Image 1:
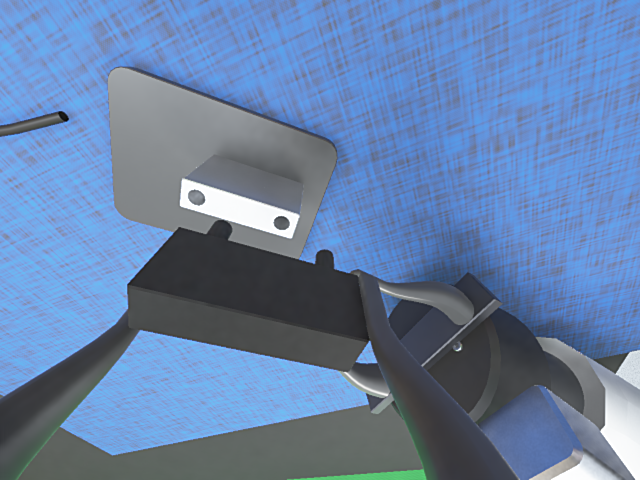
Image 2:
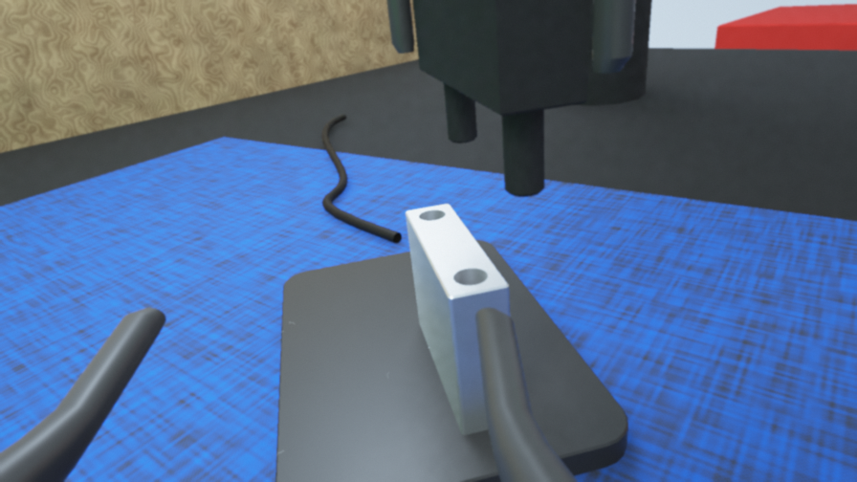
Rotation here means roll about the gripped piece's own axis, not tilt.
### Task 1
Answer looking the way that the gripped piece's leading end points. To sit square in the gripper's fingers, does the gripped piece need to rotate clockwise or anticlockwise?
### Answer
anticlockwise

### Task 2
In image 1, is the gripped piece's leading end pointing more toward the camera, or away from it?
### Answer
away
